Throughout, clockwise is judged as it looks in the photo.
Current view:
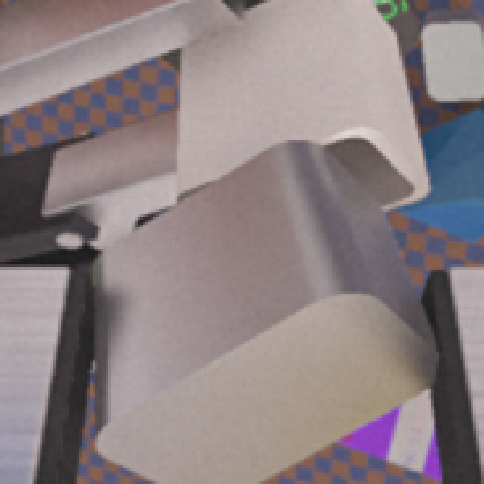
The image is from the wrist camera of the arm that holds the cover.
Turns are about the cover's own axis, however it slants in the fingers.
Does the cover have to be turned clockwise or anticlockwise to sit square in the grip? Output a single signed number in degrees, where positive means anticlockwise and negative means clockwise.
-33
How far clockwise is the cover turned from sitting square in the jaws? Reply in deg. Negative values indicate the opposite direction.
-33
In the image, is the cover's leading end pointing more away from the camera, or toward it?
away
